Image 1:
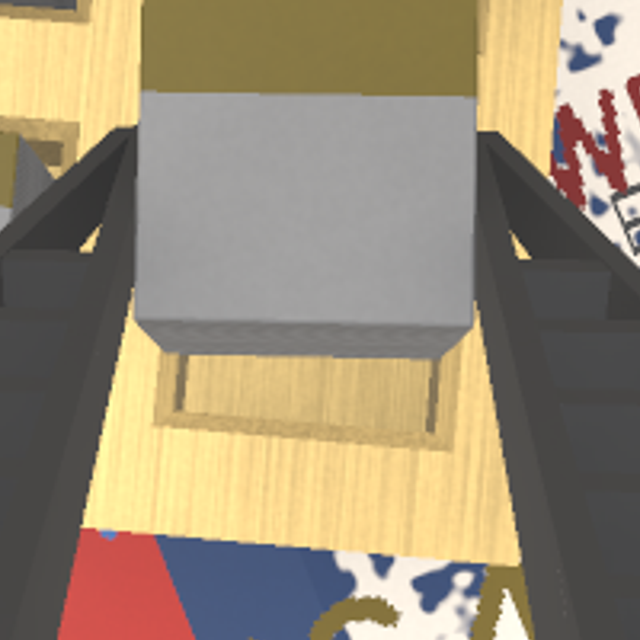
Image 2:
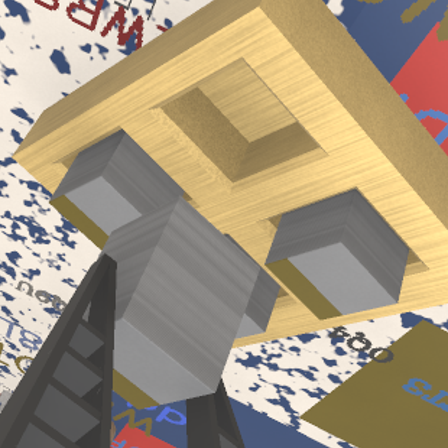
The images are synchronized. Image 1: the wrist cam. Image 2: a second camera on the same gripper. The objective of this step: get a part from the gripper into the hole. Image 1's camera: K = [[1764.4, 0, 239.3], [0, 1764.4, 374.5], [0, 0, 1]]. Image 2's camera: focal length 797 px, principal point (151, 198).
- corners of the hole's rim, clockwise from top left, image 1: (195, 149), (457, 170), (436, 432), (172, 409)

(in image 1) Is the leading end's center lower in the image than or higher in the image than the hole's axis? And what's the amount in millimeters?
1.9 mm higher

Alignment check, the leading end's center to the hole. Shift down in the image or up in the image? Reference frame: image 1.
down
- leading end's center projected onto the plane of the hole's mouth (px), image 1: (304, 272)
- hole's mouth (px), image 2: (235, 132)
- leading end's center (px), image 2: (184, 248)
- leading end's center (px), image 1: (305, 221)

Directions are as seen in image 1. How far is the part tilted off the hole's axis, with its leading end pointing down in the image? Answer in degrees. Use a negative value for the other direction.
0
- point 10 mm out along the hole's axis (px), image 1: (316, 278)

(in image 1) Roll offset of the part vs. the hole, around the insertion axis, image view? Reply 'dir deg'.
ccw 4

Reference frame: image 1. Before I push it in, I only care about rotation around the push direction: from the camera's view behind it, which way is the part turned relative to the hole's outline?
Counterclockwise
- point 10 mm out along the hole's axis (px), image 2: (222, 159)
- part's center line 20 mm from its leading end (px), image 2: (151, 321)
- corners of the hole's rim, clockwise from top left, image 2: (157, 112), (241, 66), (317, 152), (230, 188)
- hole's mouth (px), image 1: (315, 289)
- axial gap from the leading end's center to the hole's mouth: 36.5 mm
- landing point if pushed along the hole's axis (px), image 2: (233, 138)
